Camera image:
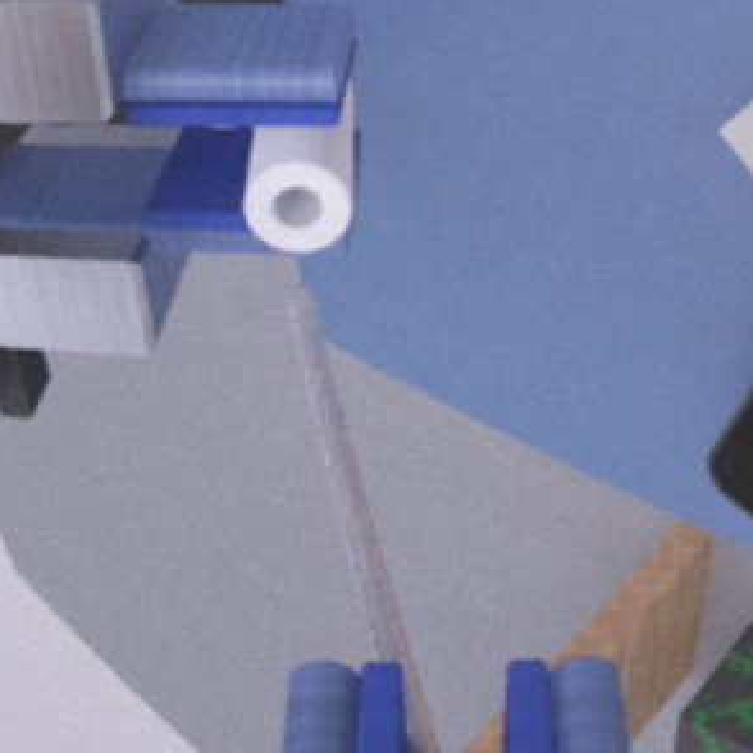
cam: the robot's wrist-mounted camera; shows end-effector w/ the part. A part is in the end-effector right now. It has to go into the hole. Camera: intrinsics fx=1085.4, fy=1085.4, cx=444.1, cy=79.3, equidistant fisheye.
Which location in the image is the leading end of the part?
(294, 275)
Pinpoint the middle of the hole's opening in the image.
(298, 210)
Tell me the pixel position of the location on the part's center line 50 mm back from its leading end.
(408, 708)
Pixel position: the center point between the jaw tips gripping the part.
(455, 738)
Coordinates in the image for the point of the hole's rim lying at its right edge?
(323, 212)
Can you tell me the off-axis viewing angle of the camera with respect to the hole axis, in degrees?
34°
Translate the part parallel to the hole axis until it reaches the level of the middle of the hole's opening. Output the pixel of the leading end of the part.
(298, 219)
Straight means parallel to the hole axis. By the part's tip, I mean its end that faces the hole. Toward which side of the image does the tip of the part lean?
Left
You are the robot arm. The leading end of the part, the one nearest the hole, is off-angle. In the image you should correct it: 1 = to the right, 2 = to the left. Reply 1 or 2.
1
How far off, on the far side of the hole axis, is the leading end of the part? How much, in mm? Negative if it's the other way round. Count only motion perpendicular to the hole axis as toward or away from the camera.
1.2
